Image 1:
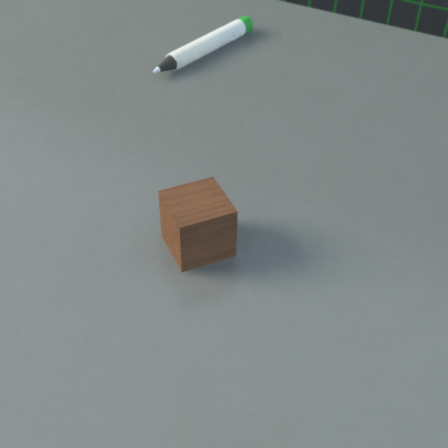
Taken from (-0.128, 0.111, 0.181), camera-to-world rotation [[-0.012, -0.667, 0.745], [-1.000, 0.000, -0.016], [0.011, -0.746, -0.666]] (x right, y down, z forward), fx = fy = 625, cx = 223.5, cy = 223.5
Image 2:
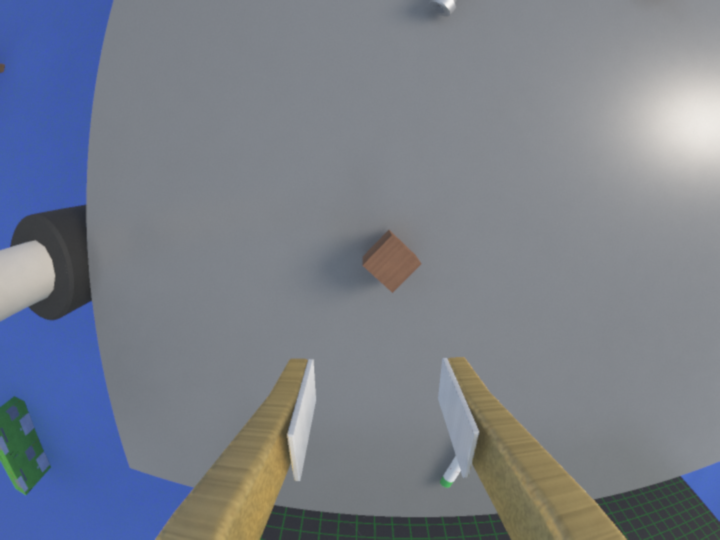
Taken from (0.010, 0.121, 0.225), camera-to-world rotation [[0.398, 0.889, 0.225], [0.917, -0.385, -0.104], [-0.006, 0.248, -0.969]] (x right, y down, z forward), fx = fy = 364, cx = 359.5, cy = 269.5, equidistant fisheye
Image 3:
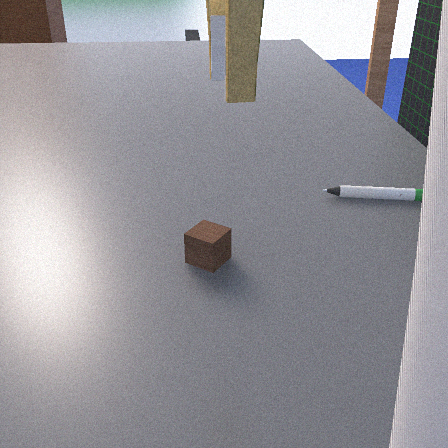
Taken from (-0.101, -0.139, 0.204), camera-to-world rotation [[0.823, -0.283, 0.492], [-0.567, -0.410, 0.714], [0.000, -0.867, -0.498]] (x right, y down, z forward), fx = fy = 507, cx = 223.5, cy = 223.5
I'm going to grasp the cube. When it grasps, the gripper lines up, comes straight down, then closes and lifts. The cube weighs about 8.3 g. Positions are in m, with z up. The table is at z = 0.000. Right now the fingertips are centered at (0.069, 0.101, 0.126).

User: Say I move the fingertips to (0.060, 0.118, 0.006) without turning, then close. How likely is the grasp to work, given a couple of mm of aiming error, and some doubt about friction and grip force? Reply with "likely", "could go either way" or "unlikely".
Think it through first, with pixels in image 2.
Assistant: Open fingertips: (357, 255) and (422, 255)
Their height above the table: 0.006 m
Way in: clear.
The fingers overlap it by 0.018 m from their tips.
Width at the pads: 0.033 m
Once gripped, the pads press on it head-on.
Weight: about 8.3 g
Center of mass: (390, 260), 0.002 m horizontally from the middle of where it's gripped
The pads can hold that.
Answer: likely

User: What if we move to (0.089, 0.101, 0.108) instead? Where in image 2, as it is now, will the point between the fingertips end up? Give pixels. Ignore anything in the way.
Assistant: (396, 398)

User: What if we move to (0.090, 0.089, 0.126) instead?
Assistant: (368, 437)

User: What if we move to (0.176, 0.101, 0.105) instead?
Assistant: (453, 511)

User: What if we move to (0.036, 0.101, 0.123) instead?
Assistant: (334, 288)

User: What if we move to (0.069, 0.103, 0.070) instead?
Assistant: (376, 315)

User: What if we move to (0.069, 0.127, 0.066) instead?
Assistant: (423, 292)

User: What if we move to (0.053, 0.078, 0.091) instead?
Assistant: (305, 322)
